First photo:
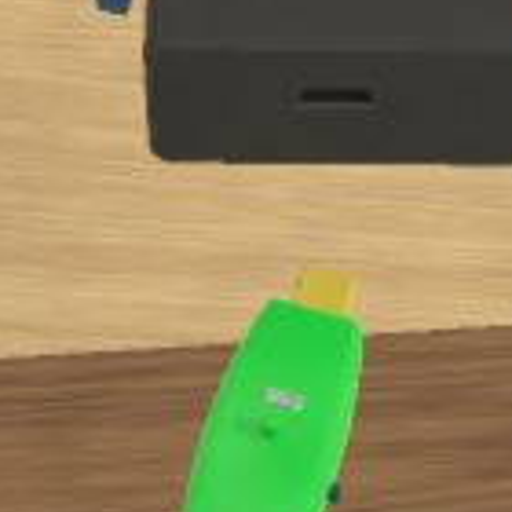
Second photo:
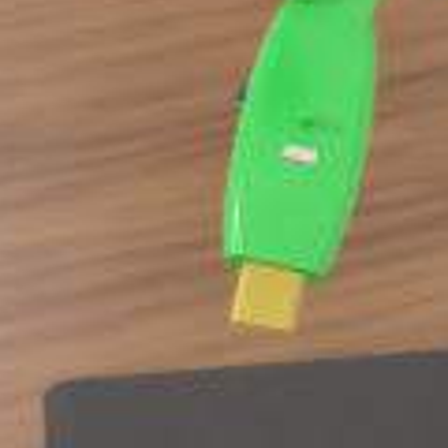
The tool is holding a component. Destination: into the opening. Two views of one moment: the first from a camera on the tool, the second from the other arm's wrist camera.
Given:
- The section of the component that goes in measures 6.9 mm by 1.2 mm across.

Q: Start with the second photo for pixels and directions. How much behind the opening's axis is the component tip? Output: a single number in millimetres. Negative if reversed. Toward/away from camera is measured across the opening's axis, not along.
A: 19

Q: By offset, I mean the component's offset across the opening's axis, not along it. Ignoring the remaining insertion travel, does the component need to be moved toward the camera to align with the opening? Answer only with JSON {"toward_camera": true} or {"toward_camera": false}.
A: {"toward_camera": true}

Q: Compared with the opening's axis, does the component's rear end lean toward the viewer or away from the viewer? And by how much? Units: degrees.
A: Away, 3°

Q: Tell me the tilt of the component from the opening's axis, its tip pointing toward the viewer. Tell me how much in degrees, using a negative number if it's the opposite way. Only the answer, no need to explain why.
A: 3

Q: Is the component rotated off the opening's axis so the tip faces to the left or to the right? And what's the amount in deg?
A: Left, 17°

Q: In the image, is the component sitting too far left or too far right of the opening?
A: Left
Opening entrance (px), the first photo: x=335, y=98
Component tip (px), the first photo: x=329, y=273
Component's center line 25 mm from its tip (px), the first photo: x=265, y=464
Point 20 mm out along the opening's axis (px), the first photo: x=341, y=255
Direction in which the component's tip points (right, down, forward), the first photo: [0.30, -0.81, 0.50]
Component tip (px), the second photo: x=262, y=327
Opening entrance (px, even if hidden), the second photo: x=293, y=375
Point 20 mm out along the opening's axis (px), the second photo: x=273, y=172
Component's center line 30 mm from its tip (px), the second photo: x=315, y=76
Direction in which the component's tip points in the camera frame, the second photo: [-0.18, 0.92, -0.35]
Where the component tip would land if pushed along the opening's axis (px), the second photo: x=269, y=410
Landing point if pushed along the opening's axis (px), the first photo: x=327, y=209

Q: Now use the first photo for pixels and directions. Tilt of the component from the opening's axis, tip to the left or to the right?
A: Right

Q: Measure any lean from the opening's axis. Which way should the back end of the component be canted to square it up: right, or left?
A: It should be canted right.
